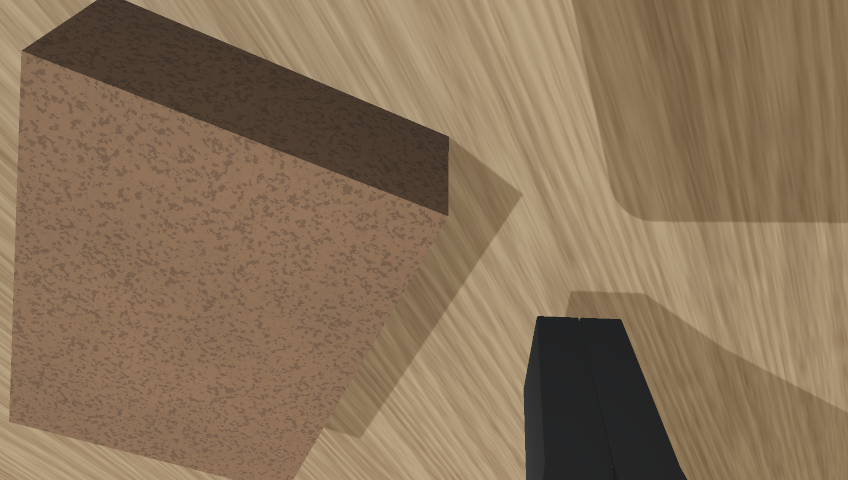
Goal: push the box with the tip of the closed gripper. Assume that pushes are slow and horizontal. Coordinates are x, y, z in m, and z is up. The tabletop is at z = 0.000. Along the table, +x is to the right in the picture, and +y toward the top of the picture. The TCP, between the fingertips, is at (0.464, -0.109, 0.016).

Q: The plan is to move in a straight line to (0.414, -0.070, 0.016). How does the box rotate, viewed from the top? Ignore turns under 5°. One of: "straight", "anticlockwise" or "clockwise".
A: anticlockwise

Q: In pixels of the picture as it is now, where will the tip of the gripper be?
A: (269, 175)

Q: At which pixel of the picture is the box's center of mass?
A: (213, 289)

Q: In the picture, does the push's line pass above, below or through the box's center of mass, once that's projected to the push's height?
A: Above it

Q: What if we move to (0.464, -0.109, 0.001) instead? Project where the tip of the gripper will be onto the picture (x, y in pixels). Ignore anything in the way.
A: (558, 300)

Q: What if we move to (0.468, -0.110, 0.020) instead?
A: (593, 381)

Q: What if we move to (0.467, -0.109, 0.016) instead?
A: (585, 357)

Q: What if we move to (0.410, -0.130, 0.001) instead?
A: (309, 365)
